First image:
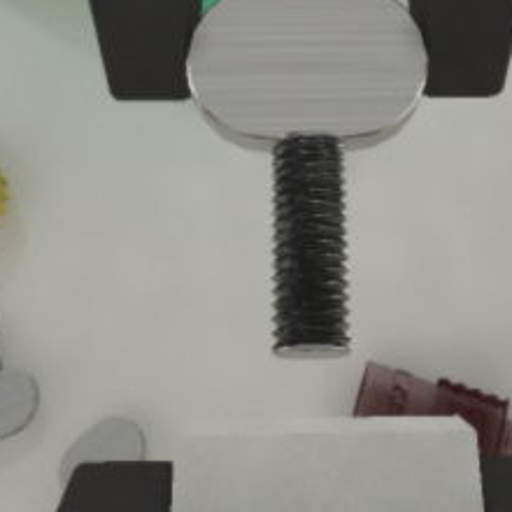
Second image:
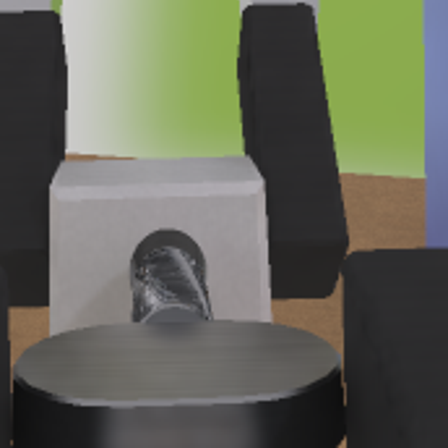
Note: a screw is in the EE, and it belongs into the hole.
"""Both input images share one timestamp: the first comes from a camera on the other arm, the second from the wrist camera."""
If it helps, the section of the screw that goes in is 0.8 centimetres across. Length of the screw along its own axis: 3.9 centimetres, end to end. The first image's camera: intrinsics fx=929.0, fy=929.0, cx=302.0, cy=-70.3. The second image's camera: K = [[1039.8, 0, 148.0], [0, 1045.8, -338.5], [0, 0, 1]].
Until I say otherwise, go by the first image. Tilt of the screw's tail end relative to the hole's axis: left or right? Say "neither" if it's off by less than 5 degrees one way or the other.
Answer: neither
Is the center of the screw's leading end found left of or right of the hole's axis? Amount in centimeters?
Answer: 0.00 cm
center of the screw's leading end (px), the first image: (311, 355)
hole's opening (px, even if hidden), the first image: (312, 423)
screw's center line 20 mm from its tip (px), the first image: (308, 151)
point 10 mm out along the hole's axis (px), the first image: (310, 308)
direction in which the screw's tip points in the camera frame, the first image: [0.01, 0.86, -0.51]
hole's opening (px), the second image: (168, 272)
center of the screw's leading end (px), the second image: (169, 286)
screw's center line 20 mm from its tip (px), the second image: (174, 349)
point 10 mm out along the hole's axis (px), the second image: (170, 298)
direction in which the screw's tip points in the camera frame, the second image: [0.00, 0.29, 0.96]
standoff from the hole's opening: 0.57 cm
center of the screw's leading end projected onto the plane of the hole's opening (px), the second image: (168, 272)
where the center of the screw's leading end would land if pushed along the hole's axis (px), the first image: (312, 423)
